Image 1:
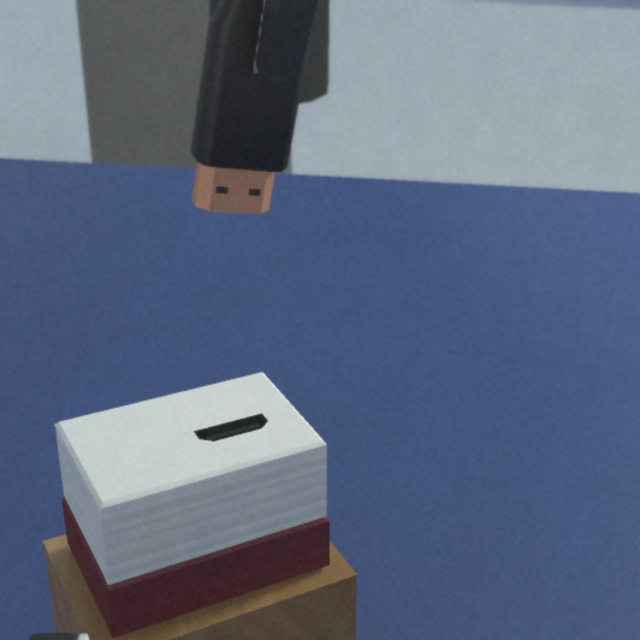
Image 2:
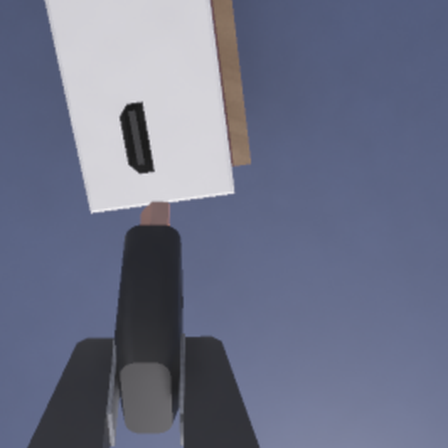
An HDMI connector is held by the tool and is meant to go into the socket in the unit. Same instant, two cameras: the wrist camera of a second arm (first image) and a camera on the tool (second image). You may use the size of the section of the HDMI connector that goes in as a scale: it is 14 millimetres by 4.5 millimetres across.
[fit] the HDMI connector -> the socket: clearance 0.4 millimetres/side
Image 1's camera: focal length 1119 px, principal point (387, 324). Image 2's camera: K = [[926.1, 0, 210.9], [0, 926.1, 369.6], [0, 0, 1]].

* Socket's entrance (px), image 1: (233, 428)
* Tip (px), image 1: (231, 208)
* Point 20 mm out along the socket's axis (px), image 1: (229, 340)
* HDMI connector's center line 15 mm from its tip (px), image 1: (244, 130)
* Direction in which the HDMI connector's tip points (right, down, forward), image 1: [-0.20, 0.89, 0.40]
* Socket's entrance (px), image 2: (136, 139)
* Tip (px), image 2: (156, 237)
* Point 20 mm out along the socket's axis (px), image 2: (130, 171)
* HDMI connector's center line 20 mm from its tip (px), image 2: (152, 312)
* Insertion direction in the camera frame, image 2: [-0.02, -0.52, 0.86]
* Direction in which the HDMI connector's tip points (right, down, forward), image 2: [-0.01, -0.67, 0.75]
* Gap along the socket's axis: 44.4 mm
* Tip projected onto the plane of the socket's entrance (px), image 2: (163, 152)
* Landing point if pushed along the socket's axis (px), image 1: (239, 412)

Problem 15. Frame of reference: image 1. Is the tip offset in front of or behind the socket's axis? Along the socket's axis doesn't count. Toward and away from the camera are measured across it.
Behind

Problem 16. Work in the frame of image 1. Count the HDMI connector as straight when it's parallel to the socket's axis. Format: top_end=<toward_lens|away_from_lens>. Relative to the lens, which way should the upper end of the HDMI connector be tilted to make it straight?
top_end=toward_lens

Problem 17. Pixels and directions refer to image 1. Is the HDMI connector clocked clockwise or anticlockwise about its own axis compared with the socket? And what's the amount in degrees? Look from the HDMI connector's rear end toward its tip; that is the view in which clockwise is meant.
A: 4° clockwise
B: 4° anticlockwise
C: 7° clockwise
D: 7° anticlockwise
C

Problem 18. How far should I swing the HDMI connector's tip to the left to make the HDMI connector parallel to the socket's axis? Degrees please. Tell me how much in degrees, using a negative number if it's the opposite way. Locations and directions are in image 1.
-11

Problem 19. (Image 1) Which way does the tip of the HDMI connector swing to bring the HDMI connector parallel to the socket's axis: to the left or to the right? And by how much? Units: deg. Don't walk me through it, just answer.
11° right
